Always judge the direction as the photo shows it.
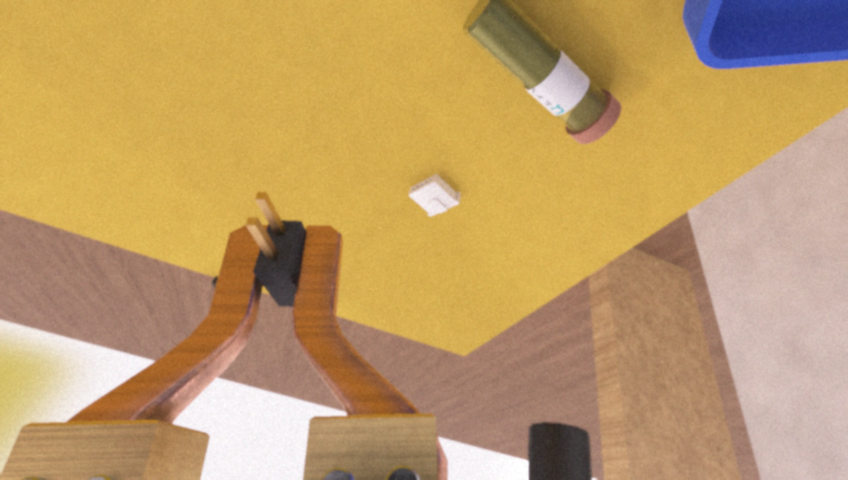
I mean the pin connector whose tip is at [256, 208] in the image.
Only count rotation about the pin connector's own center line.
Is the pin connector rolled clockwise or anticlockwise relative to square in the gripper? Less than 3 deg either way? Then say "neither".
clockwise
